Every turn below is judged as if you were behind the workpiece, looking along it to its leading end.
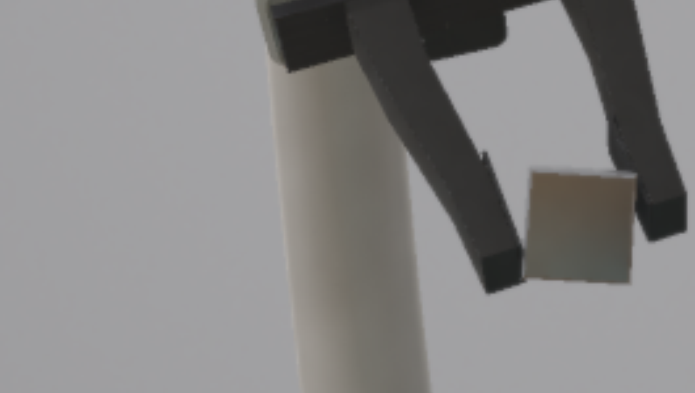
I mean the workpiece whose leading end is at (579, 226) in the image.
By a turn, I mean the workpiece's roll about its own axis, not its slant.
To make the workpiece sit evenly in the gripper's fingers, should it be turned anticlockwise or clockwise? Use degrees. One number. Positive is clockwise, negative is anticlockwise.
20

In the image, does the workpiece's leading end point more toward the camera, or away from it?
toward
